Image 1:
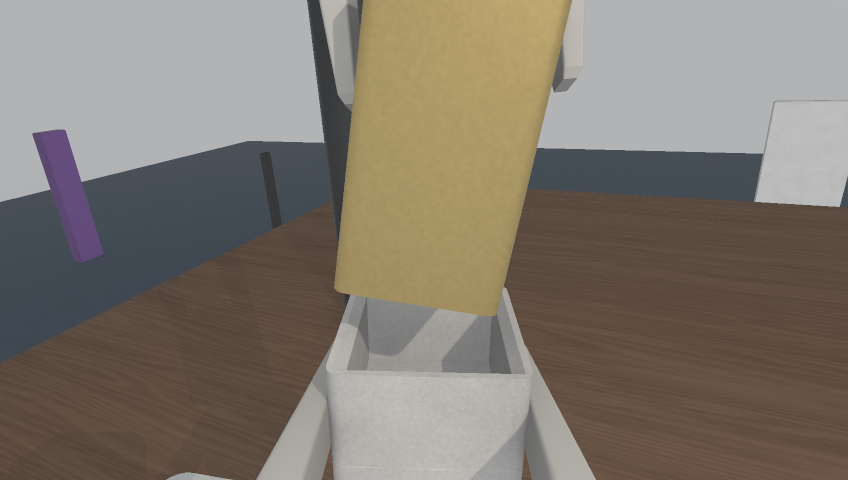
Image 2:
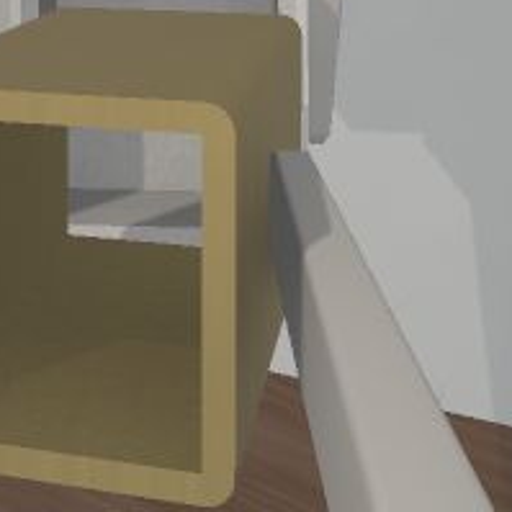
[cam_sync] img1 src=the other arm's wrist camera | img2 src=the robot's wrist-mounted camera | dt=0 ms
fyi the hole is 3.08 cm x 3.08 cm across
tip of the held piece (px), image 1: (419, 269)
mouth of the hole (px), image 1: (429, 322)
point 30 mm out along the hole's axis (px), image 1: (431, 185)
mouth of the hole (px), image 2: (157, 111)
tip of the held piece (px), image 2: (171, 137)
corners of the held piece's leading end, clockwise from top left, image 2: (49, 6), (301, 15), (301, 277), (49, 252)
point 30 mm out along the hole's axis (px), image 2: (141, 169)
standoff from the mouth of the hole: 11.9 mm
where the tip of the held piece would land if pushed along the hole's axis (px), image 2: (175, 117)
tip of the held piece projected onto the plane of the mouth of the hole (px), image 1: (418, 320)
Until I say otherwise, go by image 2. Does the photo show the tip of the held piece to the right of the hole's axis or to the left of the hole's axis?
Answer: right
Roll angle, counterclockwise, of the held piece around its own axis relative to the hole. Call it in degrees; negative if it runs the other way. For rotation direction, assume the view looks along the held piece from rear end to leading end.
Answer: -1
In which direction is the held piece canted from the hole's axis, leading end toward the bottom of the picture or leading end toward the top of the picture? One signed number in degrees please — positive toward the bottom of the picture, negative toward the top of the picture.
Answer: 0
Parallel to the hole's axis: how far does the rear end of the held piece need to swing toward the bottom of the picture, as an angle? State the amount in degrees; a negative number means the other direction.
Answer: 0
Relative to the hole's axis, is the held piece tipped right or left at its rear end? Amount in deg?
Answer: left, 8 degrees
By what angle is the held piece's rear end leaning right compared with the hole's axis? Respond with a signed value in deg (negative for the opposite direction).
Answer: -8
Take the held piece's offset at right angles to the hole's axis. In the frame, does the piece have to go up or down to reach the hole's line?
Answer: It has to go up in the frame.
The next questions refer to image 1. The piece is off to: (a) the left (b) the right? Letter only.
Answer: a
